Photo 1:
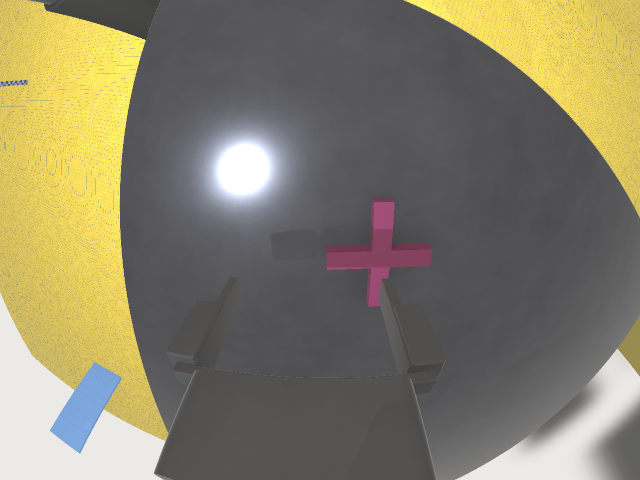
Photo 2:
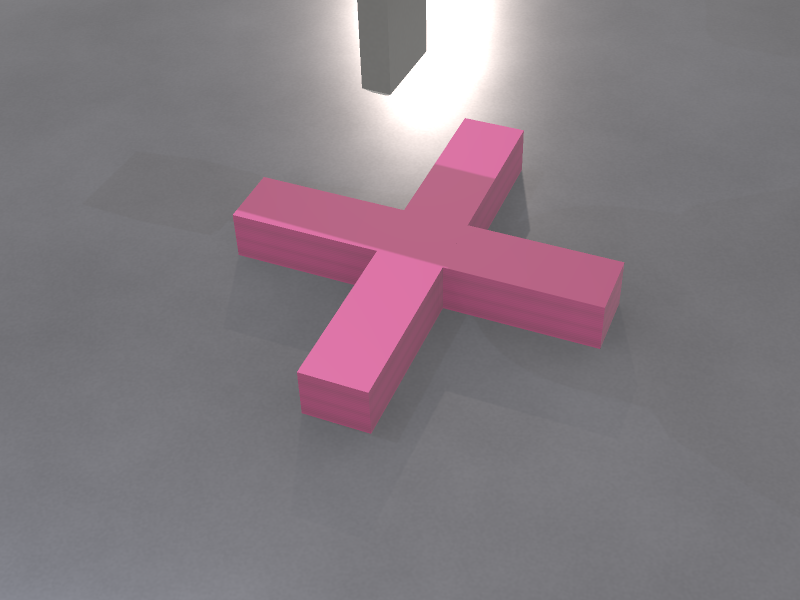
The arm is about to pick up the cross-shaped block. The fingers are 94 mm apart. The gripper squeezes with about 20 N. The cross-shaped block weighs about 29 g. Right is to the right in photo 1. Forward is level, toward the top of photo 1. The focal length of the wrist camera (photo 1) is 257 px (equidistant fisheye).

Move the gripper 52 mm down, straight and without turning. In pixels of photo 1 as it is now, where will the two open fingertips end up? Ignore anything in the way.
(258, 252) and (368, 252)

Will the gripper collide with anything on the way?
Yes

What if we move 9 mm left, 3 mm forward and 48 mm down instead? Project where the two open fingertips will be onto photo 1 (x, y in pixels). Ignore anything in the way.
(246, 251) and (358, 251)

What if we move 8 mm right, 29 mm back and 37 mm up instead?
(245, 356) and (395, 357)
